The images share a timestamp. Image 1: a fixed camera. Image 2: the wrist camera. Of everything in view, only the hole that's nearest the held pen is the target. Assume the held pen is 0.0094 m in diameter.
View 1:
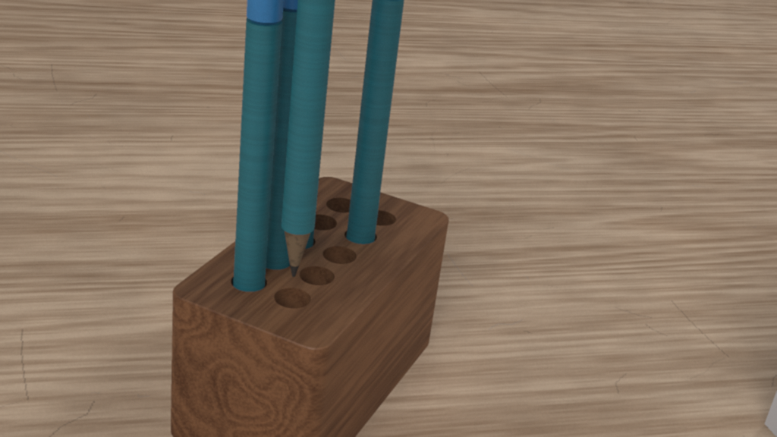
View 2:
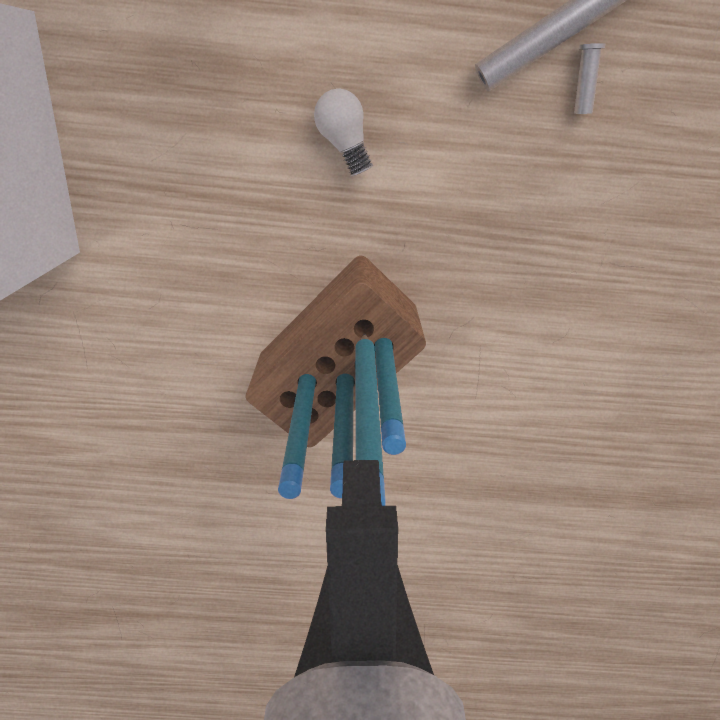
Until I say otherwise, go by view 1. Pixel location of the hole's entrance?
(292, 298)
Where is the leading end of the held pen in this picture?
(293, 276)
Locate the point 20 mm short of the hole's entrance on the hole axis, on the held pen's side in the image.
(297, 239)
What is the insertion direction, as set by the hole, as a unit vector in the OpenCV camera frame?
[-0.11, 0.87, 0.47]
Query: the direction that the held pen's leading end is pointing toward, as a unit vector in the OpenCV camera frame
[-0.11, 0.87, 0.48]
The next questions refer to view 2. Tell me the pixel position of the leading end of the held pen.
(364, 334)
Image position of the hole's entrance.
(363, 328)
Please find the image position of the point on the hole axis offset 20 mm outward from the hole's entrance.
(364, 344)
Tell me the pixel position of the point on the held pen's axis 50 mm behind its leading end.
(366, 378)
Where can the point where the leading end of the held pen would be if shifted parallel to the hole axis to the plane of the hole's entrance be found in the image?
(364, 328)
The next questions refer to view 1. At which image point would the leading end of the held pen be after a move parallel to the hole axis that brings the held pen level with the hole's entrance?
(291, 298)
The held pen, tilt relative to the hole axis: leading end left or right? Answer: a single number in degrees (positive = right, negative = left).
0
